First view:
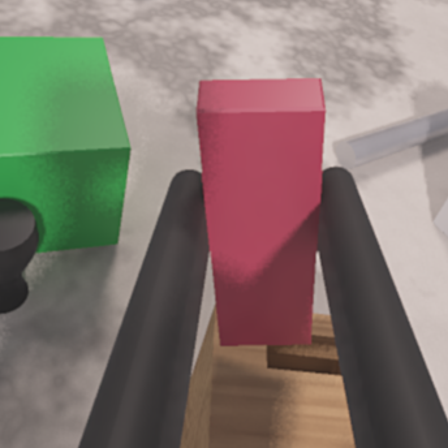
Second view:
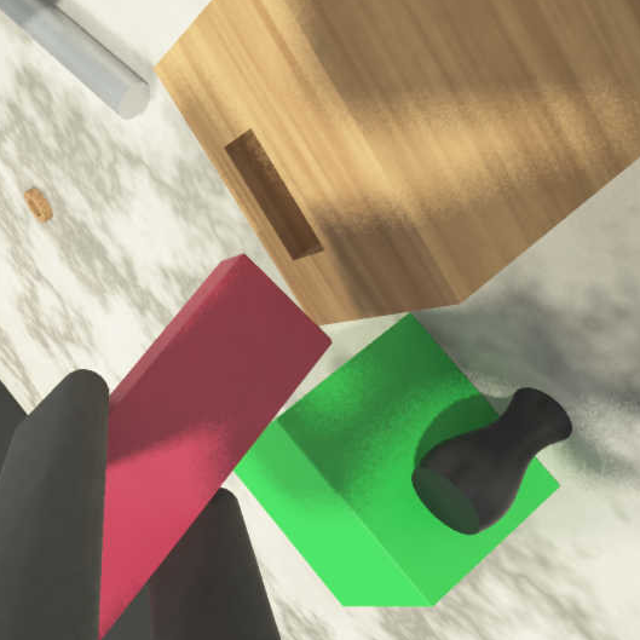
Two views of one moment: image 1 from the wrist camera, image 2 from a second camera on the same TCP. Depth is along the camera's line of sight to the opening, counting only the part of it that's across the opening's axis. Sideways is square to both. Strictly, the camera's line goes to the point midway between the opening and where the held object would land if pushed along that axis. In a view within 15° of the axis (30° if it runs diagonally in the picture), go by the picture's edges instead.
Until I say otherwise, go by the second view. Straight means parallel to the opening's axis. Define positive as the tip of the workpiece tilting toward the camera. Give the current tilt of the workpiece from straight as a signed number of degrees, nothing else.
3.6

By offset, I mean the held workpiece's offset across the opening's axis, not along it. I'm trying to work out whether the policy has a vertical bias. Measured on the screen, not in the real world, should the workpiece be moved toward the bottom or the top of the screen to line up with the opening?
Top

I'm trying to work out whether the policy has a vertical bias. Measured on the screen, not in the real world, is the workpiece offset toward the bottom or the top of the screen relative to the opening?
Bottom

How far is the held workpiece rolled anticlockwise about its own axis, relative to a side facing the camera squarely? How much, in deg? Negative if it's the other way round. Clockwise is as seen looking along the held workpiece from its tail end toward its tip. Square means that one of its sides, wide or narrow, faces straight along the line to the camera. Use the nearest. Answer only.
-17.0
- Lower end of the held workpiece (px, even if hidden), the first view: (265, 329)
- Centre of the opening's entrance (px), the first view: (310, 353)
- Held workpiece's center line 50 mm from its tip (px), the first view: (262, 199)
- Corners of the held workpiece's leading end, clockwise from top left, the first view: (223, 316), (306, 314), (308, 343), (222, 345)
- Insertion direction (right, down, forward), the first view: [-0.24, 0.72, 0.65]
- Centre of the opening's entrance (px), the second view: (273, 197)
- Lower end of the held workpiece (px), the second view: (277, 299)
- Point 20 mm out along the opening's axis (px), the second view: (192, 255)
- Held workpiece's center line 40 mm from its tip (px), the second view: (143, 466)
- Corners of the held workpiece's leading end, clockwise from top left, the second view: (225, 260), (245, 253), (330, 338), (307, 340)
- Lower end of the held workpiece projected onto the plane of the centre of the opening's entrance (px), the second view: (318, 268)
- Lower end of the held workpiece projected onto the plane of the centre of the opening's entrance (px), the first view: (256, 350)

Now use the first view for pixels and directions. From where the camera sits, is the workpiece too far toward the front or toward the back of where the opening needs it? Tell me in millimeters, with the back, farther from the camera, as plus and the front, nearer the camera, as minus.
-7.6 mm
